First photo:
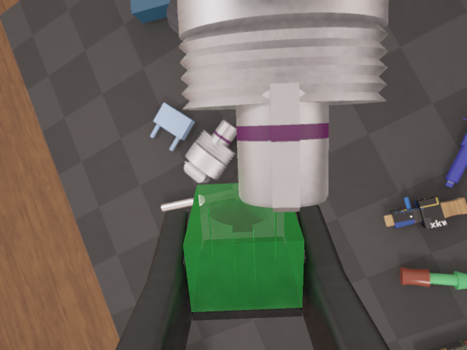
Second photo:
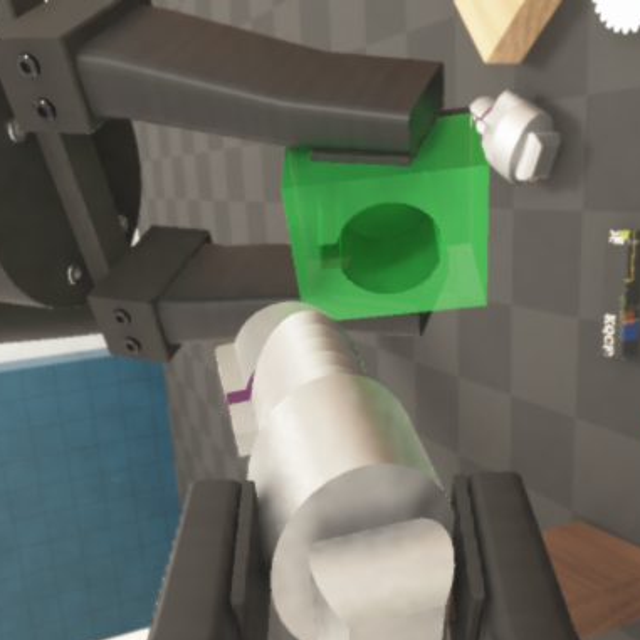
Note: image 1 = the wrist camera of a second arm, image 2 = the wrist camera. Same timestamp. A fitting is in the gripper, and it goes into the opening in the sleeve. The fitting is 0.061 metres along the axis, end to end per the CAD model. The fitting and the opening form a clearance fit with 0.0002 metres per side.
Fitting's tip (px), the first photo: [282, 198]
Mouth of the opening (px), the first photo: [241, 207]
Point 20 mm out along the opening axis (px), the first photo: [238, 137]
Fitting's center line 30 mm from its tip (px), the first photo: [280, 48]
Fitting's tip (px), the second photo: [285, 343]
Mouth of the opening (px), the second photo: [389, 250]
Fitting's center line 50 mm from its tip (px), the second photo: [368, 577]
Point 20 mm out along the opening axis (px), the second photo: [396, 319]
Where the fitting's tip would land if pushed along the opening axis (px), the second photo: [287, 301]
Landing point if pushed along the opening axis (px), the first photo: [282, 247]
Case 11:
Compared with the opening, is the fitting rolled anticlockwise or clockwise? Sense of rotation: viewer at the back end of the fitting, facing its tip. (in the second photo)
Clockwise
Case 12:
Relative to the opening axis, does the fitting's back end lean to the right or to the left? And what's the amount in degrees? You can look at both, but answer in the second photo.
Right, 15°
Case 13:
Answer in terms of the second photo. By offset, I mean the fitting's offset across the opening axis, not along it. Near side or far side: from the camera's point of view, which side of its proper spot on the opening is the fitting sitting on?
Far side
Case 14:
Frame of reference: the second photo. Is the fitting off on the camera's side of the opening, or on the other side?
the other side
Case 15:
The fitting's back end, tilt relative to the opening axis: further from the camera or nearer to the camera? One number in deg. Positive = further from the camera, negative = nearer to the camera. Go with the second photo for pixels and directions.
-1
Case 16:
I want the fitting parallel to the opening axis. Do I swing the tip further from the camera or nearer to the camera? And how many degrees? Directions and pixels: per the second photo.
Nearer, 1°
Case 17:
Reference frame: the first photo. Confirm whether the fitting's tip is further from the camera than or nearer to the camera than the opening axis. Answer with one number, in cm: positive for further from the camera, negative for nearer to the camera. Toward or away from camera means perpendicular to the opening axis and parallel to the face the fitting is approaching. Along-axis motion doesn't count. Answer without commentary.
-1.88
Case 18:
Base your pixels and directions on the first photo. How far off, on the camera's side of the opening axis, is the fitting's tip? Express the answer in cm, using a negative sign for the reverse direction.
1.88
